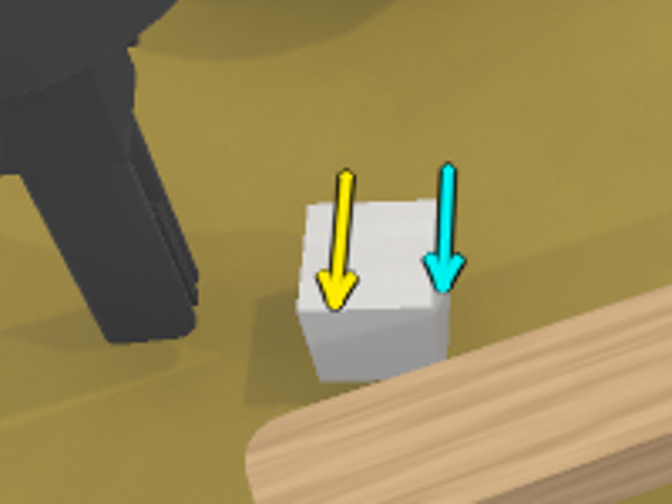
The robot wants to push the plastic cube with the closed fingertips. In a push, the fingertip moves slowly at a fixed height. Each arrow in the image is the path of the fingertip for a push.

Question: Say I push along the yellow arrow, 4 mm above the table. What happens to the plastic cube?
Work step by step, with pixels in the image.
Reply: The push goes from [346, 176] to [334, 303].
In the image, it goes mostly down.
The center of mass is at [377, 292]. Projected to the push's height, it's at [383, 314].
The push's line passes left of the center of mass.
Pushing down, left of the center of mass, turns it counterclockwise.
Answer: It slides, and turns counterclockwise by about 30° (seen from above).
